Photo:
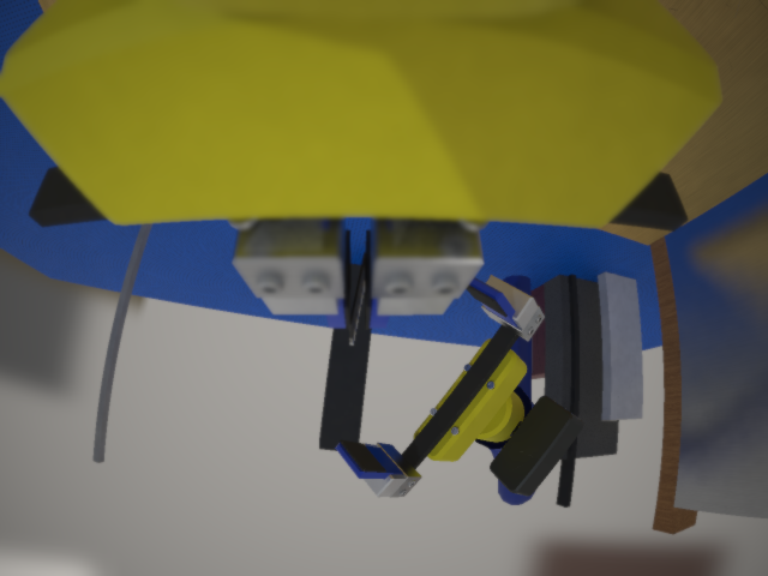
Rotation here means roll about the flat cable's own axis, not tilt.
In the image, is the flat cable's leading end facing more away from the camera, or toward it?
away
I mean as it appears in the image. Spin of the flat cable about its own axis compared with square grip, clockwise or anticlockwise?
clockwise
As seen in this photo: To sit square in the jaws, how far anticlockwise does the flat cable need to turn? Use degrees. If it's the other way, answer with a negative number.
+11
